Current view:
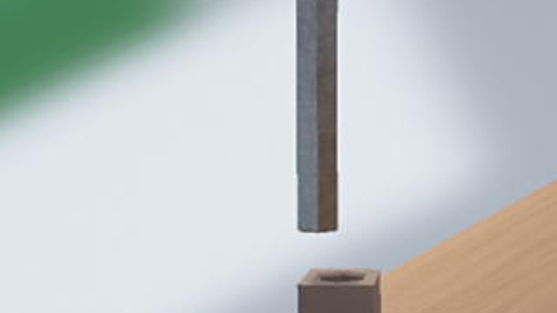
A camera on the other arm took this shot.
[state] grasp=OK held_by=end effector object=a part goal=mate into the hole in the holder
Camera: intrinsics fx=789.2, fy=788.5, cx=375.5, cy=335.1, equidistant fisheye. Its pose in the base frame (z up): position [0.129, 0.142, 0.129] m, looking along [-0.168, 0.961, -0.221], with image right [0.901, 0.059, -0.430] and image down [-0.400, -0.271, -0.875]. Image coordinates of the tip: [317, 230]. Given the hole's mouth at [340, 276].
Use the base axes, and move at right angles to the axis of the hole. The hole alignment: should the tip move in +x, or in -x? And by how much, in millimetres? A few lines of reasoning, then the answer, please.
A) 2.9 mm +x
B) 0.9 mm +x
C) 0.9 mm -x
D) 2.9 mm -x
Move right ≈ 3.1 mm, along [0.90, 0.12, -0.42]
Move away from the camera ≈ -1.1 mm, along [-0.11, 0.99, 0.05]
x: 3.1 × 0.9 + -1.1 × -0.11 = 2.9 mm
=> A
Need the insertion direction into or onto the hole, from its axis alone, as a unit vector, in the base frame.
[-0.43, 0.00, -0.90]
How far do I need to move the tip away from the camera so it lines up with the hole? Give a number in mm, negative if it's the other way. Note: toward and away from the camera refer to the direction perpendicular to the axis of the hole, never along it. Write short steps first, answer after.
Tip at [317, 230], hole at [340, 276]
Gap along the axis ≈ 6.4 mm
Pushed straight in, it lands at [318, 275]
Its miss has a component of 1.5 px away from the camera
Scale that way ≈ 1.4 px/mm
Offset = 1.5 / 1.4 = 1.1 mm
=> -1.1
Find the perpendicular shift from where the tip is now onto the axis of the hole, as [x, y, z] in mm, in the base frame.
[2.9, -0.7, -1.4]
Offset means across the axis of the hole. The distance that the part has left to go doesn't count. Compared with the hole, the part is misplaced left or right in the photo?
Left
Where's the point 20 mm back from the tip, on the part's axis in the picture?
[316, 87]
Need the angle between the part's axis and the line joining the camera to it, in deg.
82°
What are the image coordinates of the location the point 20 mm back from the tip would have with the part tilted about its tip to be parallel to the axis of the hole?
[315, 87]
